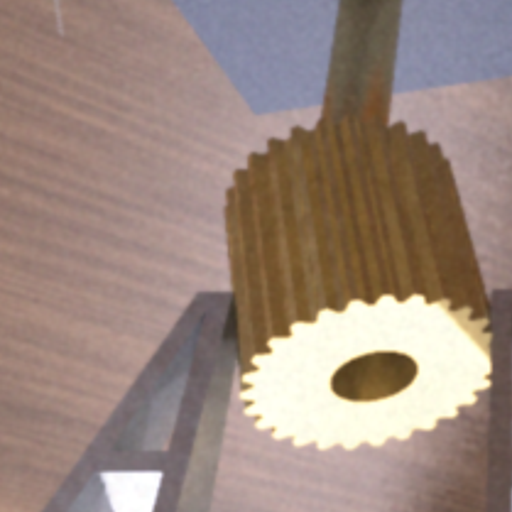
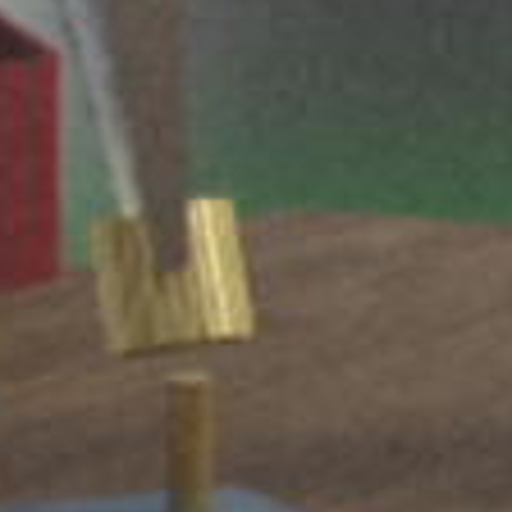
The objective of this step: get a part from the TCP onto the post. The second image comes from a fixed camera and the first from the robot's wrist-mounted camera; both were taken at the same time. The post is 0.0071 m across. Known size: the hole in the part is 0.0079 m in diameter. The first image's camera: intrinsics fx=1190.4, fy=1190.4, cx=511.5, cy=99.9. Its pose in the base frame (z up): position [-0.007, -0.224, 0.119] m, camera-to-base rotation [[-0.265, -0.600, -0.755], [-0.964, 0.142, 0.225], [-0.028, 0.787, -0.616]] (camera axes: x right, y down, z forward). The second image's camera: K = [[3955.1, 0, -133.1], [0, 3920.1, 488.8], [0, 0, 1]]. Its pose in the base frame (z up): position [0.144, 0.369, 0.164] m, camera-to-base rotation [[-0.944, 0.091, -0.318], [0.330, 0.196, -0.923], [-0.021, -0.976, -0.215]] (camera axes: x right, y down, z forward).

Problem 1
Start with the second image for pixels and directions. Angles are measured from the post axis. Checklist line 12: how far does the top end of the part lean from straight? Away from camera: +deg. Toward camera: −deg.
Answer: 14.2°
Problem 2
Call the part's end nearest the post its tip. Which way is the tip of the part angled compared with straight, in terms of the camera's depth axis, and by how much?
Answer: Toward the camera, 14.2°
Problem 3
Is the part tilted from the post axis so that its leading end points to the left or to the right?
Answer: right
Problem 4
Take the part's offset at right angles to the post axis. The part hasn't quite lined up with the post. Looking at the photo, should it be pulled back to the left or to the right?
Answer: It should be pulled back to the right.
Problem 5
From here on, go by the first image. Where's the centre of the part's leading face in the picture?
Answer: (341, 196)
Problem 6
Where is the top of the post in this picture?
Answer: (349, 162)
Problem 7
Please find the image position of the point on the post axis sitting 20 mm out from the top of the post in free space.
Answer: (324, 342)
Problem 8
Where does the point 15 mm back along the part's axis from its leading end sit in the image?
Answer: (364, 320)
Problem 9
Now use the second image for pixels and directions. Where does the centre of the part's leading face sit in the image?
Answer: (180, 346)
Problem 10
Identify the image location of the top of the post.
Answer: (188, 377)
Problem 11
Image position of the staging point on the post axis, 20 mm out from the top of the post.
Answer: (187, 250)
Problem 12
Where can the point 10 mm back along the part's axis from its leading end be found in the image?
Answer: (169, 282)
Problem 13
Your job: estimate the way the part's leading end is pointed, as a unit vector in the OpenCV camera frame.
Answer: [0.16, 0.99, -0.04]
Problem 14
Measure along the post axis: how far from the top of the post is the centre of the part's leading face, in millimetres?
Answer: 5.0 mm
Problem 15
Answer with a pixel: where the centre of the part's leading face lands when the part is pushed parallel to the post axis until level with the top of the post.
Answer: (180, 377)
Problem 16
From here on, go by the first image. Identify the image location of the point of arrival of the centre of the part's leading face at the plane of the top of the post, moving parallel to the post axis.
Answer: (346, 155)
